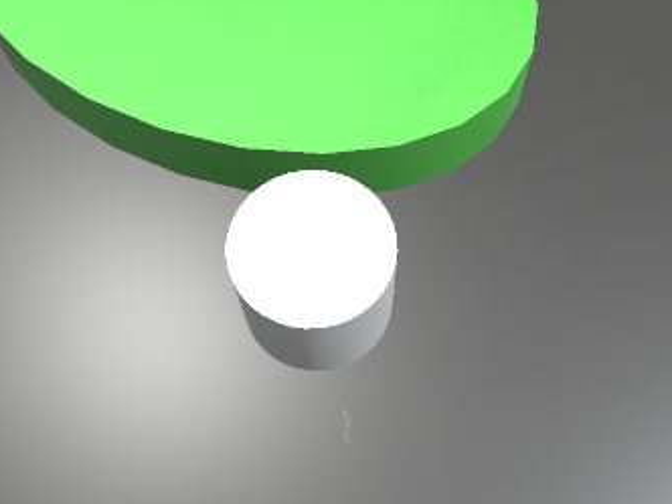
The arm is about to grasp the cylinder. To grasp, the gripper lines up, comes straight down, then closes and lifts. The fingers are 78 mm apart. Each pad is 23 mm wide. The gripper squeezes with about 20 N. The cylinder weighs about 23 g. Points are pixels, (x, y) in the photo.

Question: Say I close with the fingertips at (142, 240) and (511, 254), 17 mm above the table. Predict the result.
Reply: It's held firmly, and lifts cleanly.
